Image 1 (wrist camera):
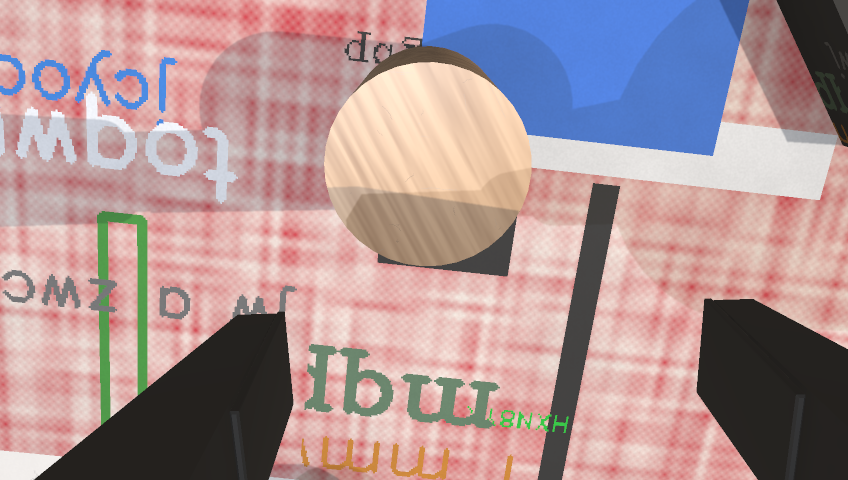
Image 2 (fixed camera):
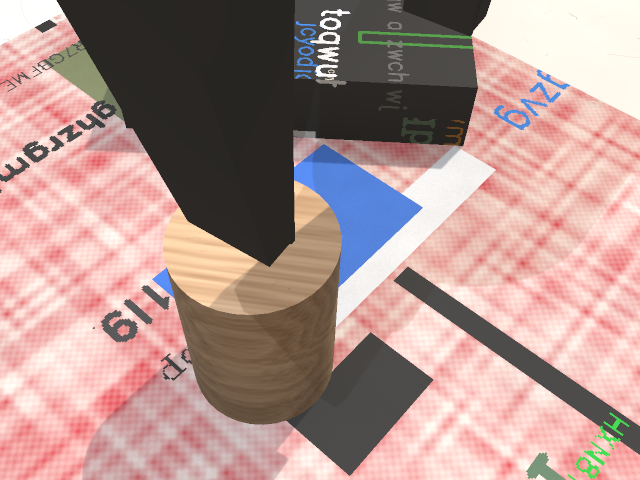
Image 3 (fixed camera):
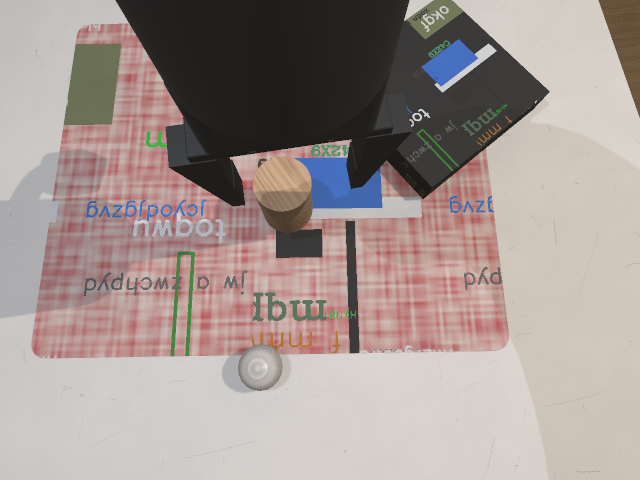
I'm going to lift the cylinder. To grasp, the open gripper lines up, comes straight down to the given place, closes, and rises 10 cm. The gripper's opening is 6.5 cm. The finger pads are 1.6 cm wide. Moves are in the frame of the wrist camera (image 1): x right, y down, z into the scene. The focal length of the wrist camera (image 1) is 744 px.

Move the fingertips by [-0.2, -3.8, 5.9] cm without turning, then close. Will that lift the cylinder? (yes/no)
yes

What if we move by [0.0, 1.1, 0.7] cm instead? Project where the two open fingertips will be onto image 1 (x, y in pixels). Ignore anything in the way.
[296, 414] and [684, 403]

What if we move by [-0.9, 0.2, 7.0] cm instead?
[305, 323] and [562, 315]

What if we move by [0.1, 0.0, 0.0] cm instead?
[296, 358] and [707, 345]
